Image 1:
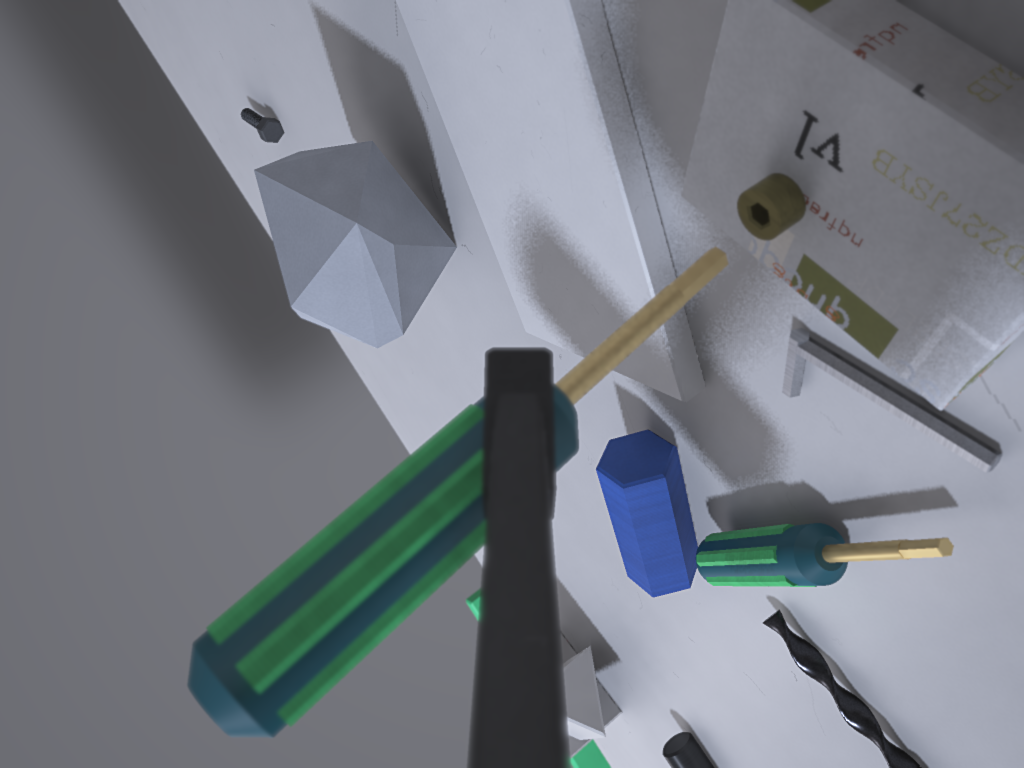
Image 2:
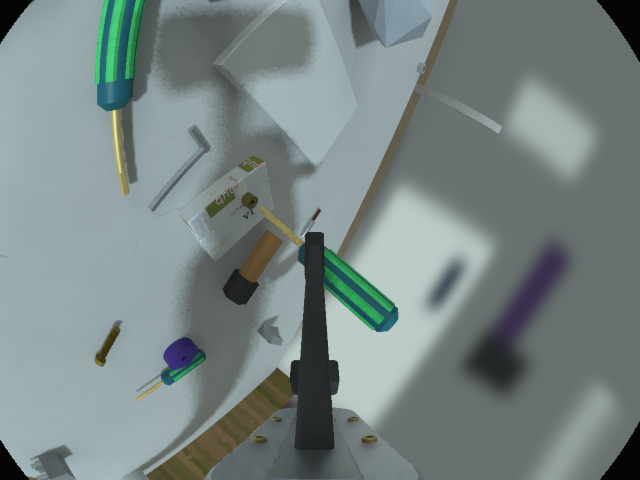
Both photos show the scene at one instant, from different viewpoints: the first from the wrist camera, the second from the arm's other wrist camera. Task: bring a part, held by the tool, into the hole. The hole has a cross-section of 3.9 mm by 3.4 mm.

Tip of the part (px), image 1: (719, 256)
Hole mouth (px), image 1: (758, 215)
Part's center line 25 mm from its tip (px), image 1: (603, 359)
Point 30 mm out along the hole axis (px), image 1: (603, 320)
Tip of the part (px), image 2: (260, 207)
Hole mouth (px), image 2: (252, 202)
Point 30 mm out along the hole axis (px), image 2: (292, 230)
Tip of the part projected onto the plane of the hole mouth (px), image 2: (250, 201)
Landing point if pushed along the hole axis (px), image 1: (758, 229)

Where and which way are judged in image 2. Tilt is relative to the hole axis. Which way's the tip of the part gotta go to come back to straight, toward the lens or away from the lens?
Toward

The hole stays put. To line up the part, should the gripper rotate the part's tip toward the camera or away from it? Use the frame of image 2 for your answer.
Rotate the tip 3° toward the camera.

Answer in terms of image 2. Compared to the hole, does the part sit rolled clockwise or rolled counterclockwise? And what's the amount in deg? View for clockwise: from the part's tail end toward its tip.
1° counterclockwise

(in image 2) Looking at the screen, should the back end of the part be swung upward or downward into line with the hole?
upward

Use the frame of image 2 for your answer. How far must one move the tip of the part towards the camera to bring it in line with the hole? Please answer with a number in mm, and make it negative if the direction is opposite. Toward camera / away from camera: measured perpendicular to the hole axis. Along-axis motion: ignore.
-2.4

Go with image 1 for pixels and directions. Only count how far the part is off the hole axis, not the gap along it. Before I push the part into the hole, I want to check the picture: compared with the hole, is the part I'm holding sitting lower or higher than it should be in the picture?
lower

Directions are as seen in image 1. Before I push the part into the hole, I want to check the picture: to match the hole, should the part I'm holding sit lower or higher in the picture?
higher
